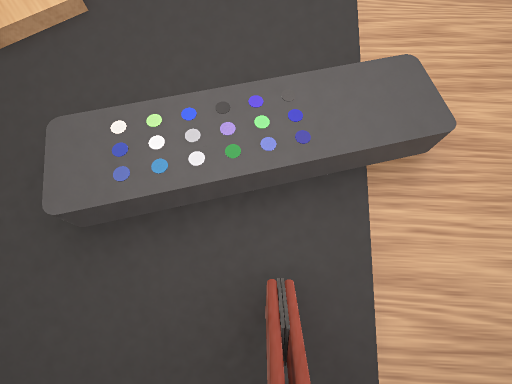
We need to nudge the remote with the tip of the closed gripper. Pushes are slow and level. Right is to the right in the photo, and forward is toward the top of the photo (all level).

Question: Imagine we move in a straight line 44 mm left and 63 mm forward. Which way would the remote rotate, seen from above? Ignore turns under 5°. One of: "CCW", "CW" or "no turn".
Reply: CW
